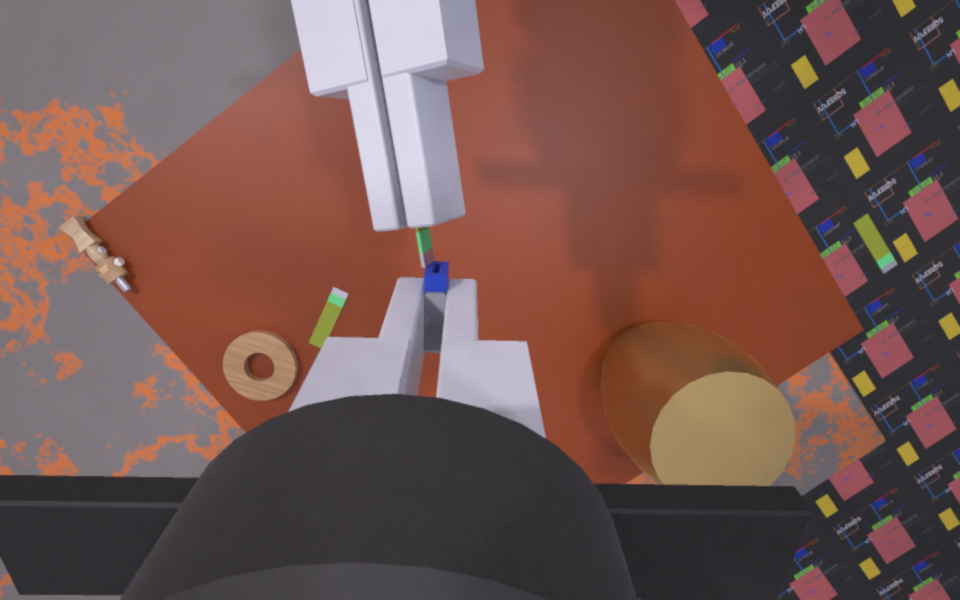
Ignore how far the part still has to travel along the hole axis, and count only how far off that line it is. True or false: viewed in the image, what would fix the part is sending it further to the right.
True

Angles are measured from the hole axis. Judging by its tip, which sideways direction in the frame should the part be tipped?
Left

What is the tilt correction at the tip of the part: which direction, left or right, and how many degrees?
Left, 9°

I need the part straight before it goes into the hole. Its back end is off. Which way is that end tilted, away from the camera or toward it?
Away from the camera.

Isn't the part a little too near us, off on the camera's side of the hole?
No

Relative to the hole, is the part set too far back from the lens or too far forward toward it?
Too far back from the lens, 2.9 mm.
